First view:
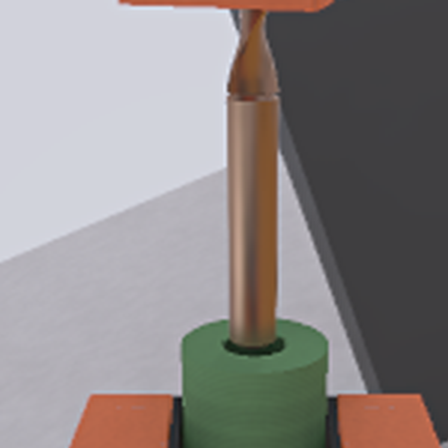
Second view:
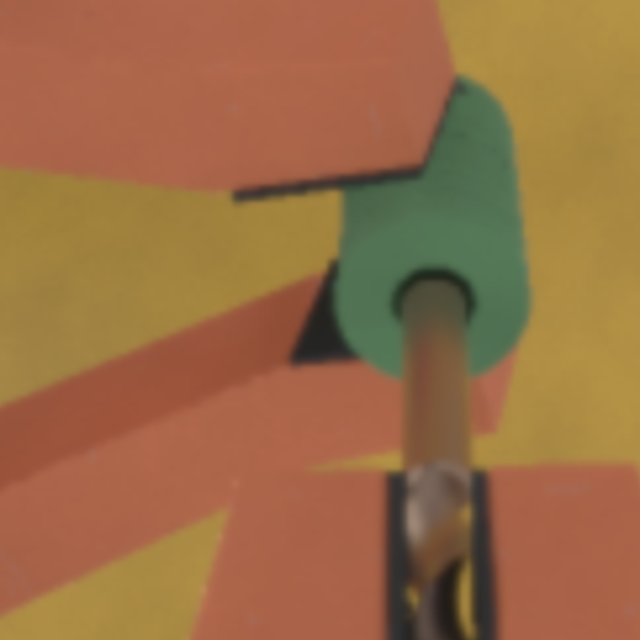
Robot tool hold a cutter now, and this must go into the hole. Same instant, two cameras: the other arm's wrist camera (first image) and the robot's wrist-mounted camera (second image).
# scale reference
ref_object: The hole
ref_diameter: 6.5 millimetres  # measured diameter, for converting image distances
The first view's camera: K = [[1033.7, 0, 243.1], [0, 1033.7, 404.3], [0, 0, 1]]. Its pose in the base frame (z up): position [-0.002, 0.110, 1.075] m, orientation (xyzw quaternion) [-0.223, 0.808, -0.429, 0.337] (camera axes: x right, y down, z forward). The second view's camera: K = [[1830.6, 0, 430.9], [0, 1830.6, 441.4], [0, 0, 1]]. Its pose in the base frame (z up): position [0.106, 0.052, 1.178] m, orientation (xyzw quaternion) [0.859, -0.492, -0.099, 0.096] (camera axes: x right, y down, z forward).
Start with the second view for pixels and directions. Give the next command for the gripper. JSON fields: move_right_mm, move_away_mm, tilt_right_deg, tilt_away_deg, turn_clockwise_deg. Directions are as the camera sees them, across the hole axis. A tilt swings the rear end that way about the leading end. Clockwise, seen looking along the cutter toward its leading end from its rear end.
{"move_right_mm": 0.0, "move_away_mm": 0.2, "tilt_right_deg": 0, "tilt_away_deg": 0, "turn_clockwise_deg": 0}
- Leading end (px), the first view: (252, 341)
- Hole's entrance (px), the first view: (254, 343)
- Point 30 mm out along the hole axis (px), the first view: (254, 41)
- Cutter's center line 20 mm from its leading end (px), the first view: (252, 149)
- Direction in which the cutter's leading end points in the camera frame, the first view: [0.00, 0.90, 0.44]
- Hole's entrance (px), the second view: (433, 304)
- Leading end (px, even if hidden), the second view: (434, 303)
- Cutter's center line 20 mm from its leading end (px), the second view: (437, 449)
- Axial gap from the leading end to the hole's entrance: 0.2 mm
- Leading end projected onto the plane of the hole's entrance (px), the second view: (434, 302)
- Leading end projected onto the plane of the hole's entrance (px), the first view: (252, 343)
